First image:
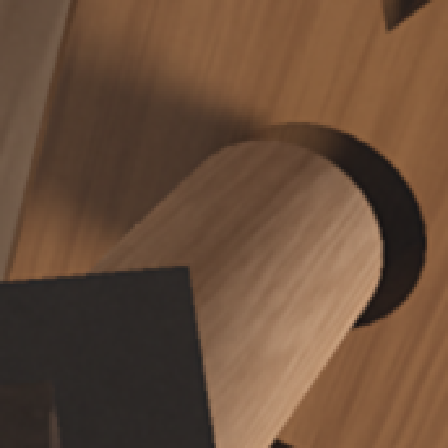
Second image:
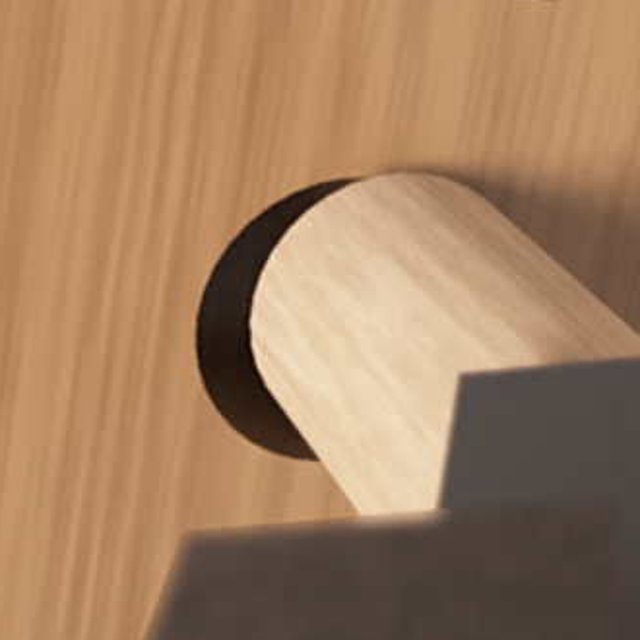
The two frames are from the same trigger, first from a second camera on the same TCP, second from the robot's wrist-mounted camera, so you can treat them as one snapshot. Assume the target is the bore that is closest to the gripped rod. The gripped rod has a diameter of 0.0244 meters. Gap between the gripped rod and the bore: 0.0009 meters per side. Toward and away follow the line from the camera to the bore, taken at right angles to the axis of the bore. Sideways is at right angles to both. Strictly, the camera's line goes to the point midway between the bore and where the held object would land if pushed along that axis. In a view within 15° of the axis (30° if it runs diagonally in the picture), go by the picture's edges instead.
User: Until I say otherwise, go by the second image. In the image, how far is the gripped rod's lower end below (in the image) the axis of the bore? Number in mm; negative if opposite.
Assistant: -1.4
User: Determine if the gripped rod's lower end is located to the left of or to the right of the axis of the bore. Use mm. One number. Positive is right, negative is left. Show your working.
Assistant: Tip at (390,308), bore at (345,322)
Gap along the axis ≈ 1.9 mm
Pushed straight in, it lands at (383,300)
Its miss has a component of 39.1 px right
Scale that way ≈ 11.33 px/mm
Offset = 39.1 / 11.33 = 3.5 mm
Final answer: 3.5
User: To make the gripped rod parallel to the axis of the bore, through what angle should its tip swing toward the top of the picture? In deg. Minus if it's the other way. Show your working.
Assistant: Tip at (390,308)
10 mm back along its center line: (435,356)
If it were straight, that would be at (434,352)
The difference has a component of 4.3 px toward the bottom of the picture
At about 11.22 px/mm, that's 4.3 / 11.22 = 0.4 mm
Its rear end leans asin(0.4 / 10) = 2° that way, so its tip points toward the top of the picture
Final answer: -2
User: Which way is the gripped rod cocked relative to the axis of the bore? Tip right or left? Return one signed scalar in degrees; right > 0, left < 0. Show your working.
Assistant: Tip at (390,308)
10 mm back along its center line: (435,356)
If it were straight, that would be at (434,352)
The difference has a component of 1.0 px right
At about 11.82 px/mm, that's 1.0 / 11.82 = 0.1 mm
Its rear end leans asin(0.1 / 10) = 1° that way, so its tip points left
Final answer: -1
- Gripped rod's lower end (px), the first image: (276,240)
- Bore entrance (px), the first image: (312,229)
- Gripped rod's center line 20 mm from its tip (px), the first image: (208,320)
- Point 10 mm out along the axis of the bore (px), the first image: (282,270)
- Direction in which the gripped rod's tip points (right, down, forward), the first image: [0.46, -0.40, 0.79]
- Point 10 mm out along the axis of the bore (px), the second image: (386,367)
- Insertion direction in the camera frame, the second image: [-0.45, -0.35, 0.82]
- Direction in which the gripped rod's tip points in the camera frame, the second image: [-0.46, -0.39, 0.80]
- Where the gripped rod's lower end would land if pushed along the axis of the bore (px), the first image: (282,233)
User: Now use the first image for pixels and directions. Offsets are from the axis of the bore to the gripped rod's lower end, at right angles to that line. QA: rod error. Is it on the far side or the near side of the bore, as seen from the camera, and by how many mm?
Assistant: Far side, 2.8 mm
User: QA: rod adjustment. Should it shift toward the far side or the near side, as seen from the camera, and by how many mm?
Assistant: Near side, 2.8 mm
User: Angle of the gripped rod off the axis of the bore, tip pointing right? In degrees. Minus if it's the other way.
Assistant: 1
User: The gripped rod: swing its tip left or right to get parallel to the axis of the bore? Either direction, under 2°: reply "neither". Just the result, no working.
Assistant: neither
